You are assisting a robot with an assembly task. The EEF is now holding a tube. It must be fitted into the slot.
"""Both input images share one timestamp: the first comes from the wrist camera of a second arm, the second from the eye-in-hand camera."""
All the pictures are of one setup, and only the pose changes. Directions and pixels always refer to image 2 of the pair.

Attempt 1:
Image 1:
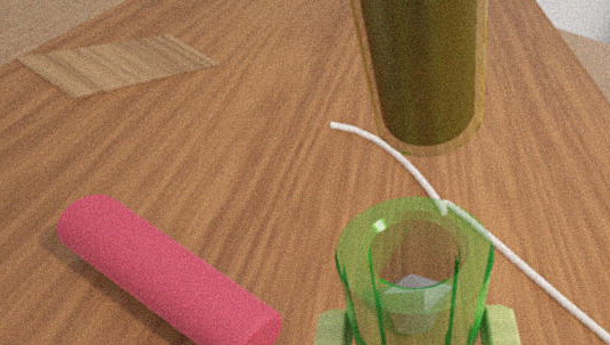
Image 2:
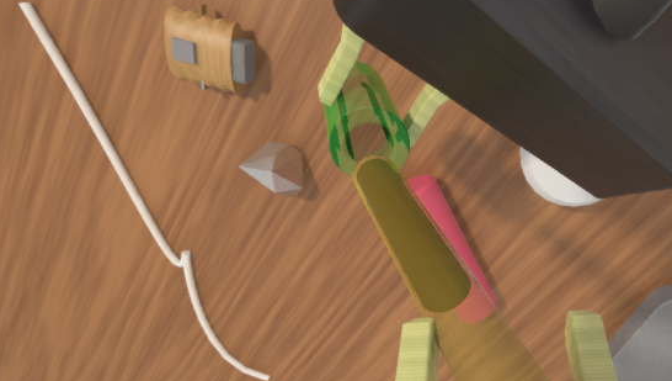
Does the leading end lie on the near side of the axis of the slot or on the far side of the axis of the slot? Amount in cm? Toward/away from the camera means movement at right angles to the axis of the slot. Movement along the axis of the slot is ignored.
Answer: near side, 0.2 cm
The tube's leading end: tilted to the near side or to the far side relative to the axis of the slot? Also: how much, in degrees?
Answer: 0°
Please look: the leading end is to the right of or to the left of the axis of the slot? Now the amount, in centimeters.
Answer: left, 0.1 cm
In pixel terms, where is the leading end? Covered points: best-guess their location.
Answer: (374, 173)
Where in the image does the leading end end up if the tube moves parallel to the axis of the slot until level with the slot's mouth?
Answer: (365, 143)

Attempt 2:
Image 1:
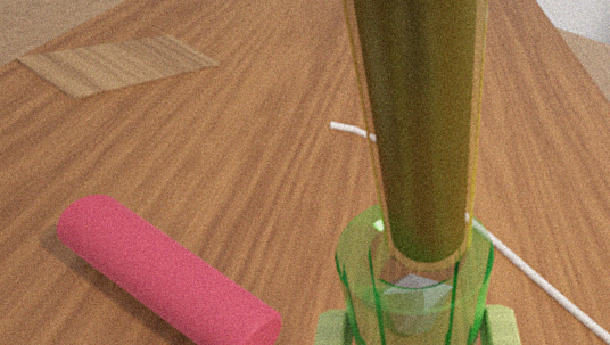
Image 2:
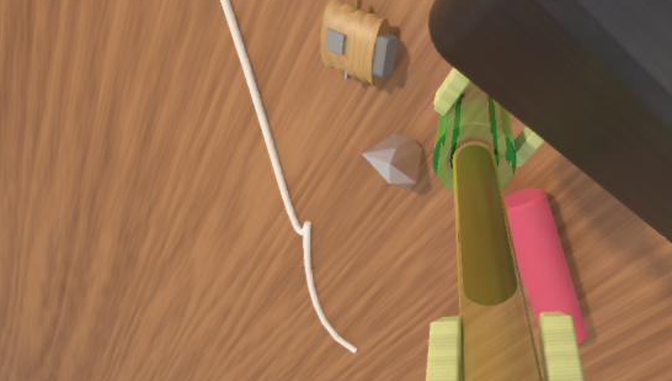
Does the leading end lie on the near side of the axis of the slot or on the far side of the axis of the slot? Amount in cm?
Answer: near side, 0.3 cm
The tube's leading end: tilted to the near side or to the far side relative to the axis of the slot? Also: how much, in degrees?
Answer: 0°
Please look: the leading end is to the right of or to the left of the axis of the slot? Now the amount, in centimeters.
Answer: 0.0 cm
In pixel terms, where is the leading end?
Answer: (473, 159)
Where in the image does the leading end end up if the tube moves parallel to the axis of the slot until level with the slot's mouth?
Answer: (473, 153)

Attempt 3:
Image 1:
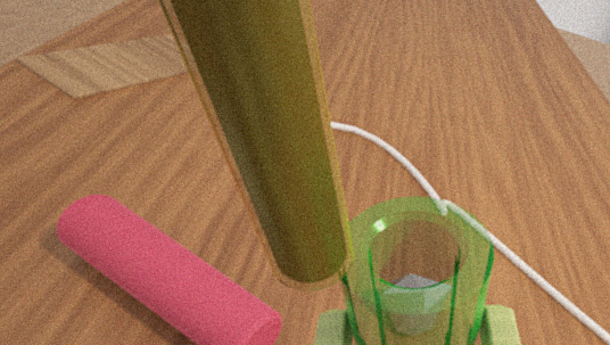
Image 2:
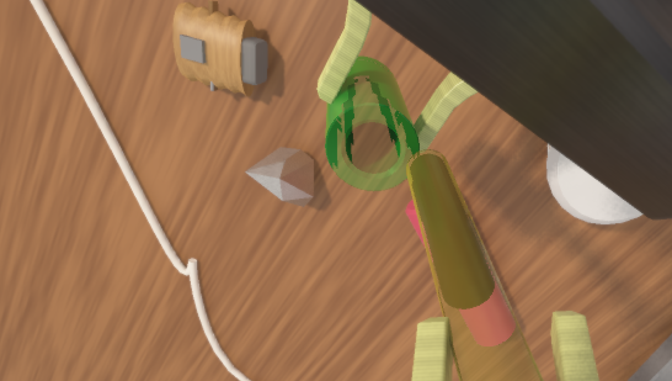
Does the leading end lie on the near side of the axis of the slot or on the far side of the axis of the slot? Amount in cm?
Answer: far side, 0.9 cm
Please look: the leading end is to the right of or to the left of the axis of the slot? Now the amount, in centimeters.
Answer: right, 1.3 cm
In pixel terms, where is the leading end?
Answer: (427, 168)
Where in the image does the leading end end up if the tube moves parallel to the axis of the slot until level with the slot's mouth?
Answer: (427, 168)
